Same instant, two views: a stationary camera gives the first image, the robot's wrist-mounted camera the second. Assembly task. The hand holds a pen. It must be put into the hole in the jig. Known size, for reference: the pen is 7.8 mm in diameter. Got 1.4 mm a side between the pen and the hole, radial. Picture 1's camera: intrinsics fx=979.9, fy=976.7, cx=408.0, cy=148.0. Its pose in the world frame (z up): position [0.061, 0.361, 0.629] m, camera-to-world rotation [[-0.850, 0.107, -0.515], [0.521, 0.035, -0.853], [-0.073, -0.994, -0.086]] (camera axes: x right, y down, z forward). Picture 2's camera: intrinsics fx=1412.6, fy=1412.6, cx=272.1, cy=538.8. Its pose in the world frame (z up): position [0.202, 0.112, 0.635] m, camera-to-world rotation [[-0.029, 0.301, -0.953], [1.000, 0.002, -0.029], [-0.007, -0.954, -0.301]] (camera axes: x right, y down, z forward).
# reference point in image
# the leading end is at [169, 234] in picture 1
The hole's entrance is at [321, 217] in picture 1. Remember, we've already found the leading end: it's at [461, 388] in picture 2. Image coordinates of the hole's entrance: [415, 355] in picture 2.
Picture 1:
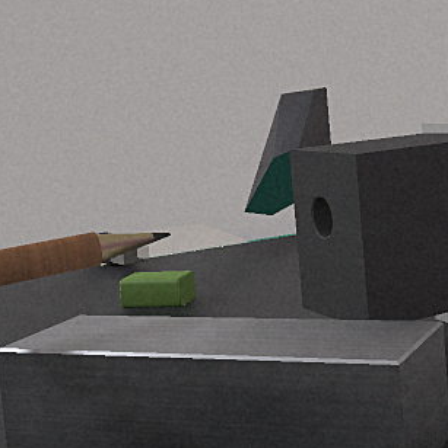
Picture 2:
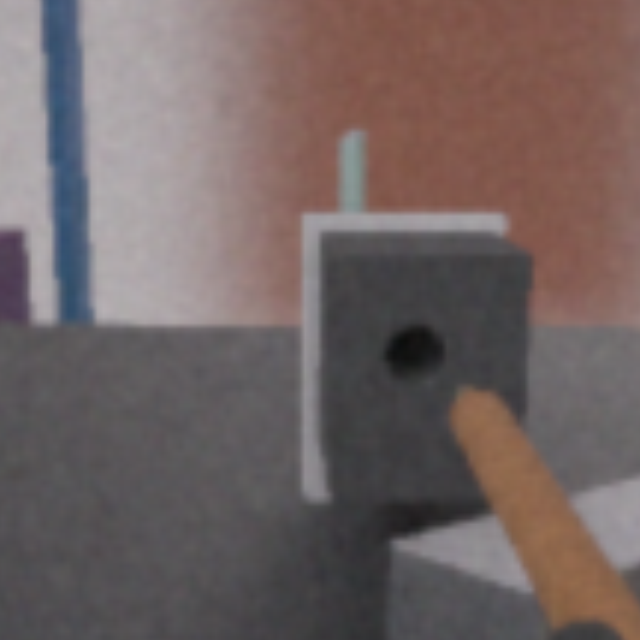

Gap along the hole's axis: 42.1 mm
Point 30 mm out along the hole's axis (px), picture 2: [436, 388]
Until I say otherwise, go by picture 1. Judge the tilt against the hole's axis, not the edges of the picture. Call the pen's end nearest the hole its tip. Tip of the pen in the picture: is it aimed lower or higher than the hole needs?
higher
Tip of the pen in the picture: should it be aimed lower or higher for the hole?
lower
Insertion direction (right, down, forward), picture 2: [-0.01, -0.30, 0.95]
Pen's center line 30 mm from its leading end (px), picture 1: [39, 259]
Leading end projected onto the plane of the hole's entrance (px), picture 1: [324, 208]
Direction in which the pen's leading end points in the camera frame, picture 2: [-0.01, -0.33, 0.94]
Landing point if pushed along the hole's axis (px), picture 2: [428, 341]
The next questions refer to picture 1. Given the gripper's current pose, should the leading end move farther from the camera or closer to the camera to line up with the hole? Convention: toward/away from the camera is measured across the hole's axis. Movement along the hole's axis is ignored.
Farther
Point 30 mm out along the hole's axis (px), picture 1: [214, 235]
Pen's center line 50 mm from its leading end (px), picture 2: [519, 488]
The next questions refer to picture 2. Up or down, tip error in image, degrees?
Up 2°
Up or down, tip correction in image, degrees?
Down 2°
